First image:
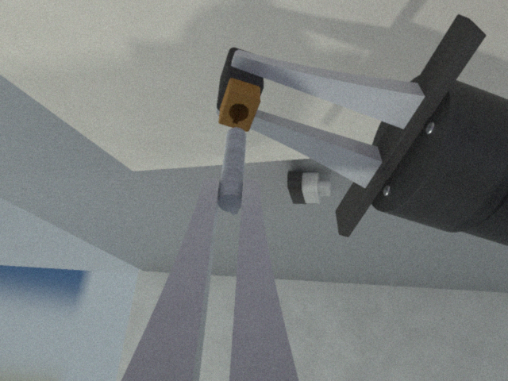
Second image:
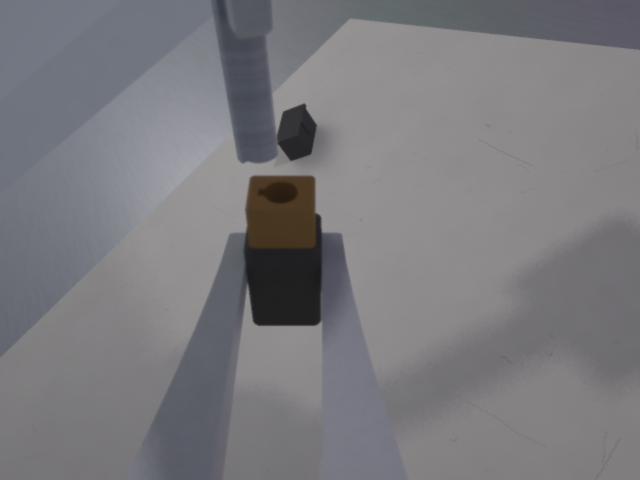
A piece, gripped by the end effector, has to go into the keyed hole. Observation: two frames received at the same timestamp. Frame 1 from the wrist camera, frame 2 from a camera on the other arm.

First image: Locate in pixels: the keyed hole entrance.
(239, 112)
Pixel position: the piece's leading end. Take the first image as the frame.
(236, 135)
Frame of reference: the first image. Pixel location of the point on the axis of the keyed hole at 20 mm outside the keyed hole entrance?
(237, 141)
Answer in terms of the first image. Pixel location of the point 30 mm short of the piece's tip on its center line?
(231, 189)
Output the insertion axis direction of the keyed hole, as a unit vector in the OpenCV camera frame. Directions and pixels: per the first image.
[0.00, -0.64, 0.77]
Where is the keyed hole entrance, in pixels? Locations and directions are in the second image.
(281, 191)
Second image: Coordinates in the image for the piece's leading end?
(260, 152)
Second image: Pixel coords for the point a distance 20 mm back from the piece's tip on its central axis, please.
(248, 61)
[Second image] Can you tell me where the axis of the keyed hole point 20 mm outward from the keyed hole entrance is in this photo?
(276, 112)
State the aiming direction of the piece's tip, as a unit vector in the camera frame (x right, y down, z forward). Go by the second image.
[0.04, 0.73, 0.68]
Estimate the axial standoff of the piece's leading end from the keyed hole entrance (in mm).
11 mm
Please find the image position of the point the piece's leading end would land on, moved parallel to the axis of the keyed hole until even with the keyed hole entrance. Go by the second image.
(264, 193)
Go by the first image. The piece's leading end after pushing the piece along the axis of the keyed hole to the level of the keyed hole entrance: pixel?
(237, 120)
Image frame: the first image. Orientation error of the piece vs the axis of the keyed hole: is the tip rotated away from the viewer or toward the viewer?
toward
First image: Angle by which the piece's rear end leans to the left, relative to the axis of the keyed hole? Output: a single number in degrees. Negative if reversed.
1
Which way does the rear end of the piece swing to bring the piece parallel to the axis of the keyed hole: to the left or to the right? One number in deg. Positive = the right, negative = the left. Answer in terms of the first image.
1
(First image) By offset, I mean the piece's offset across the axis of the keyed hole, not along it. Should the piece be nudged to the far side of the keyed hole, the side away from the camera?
No
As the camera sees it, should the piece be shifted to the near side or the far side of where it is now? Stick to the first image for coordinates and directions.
the near side
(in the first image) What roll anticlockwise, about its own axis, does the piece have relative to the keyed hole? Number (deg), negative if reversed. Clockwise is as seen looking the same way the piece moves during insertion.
37
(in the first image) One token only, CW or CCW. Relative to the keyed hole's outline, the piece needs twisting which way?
CW
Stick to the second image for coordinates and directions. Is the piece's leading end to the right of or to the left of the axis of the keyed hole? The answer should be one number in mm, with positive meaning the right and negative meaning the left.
-4
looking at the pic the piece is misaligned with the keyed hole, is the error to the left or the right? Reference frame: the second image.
to the left
